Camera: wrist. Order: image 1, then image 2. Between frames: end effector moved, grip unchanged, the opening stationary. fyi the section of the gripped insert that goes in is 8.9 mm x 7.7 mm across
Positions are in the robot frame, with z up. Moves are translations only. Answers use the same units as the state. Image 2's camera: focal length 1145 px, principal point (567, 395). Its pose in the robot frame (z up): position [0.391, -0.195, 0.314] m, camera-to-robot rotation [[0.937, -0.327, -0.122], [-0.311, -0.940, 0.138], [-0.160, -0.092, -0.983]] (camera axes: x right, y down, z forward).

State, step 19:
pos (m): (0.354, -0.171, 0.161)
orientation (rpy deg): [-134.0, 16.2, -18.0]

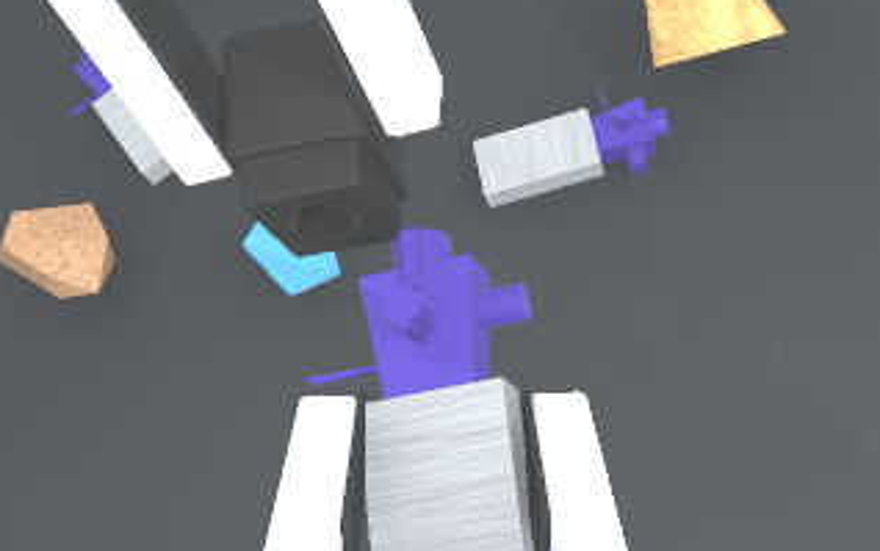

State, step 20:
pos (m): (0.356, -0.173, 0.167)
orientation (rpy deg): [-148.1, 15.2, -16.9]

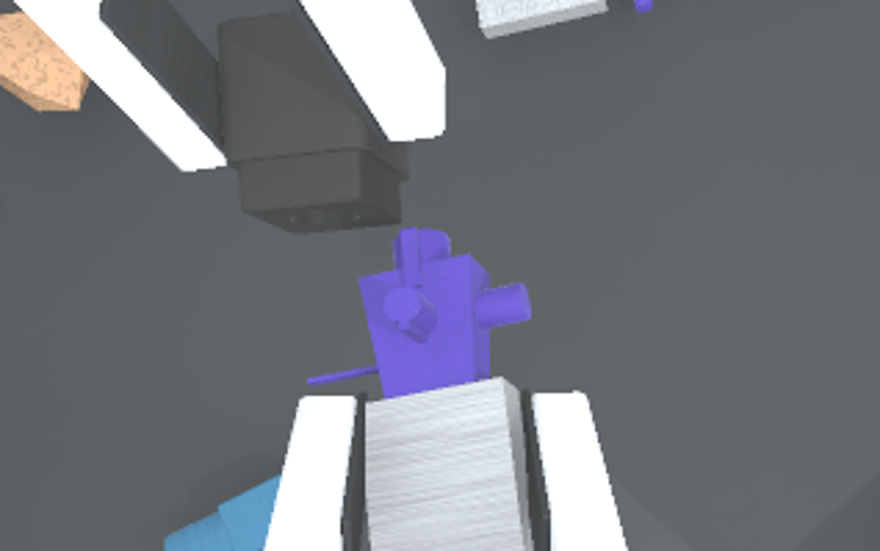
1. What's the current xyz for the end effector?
(0.356, -0.173, 0.167)
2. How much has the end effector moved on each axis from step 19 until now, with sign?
(0.002, -0.002, 0.006)
